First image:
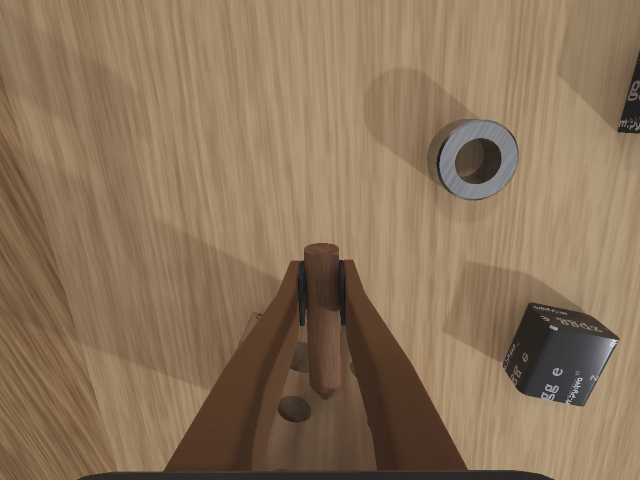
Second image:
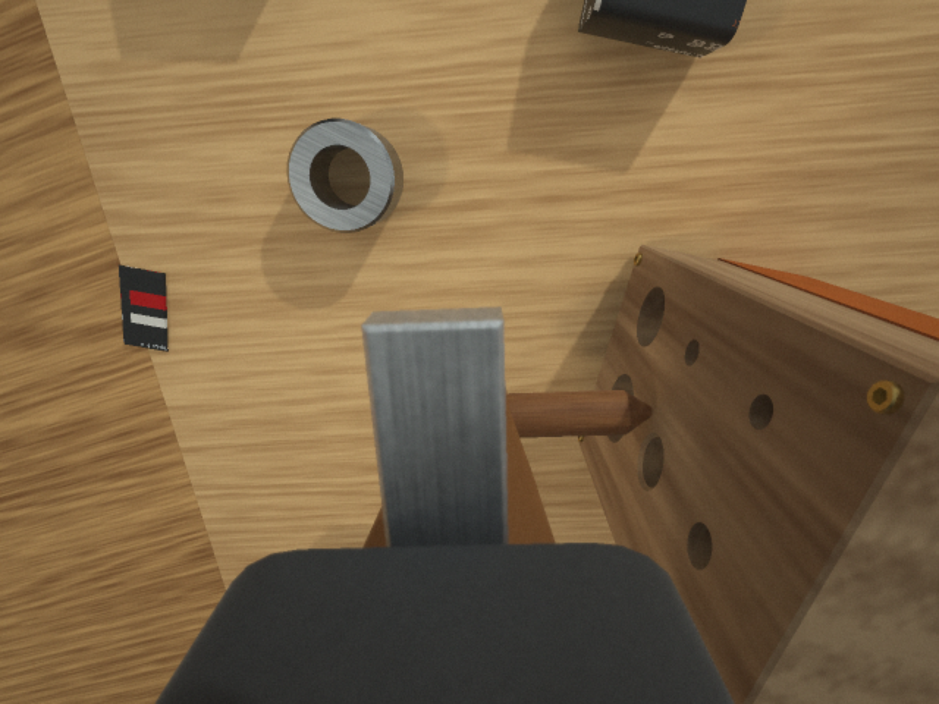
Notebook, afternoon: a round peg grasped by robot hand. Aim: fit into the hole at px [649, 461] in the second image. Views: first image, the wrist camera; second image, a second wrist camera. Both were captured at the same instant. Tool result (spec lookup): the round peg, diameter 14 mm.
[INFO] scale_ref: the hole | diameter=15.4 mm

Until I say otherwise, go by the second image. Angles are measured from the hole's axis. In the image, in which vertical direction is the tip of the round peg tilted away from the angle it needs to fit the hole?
Up
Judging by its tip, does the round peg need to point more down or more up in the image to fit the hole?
down
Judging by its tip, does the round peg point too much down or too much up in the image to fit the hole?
up
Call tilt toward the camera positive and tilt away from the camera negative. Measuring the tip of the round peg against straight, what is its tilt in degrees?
+6°
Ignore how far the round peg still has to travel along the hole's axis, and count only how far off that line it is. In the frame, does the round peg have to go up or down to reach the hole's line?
It has to go down in the frame.
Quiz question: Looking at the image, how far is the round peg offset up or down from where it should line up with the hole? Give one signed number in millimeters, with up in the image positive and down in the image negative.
+15.2 mm
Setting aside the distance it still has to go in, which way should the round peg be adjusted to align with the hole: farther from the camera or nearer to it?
Nearer
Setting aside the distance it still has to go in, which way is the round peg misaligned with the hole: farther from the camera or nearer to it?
Farther
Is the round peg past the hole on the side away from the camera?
Yes
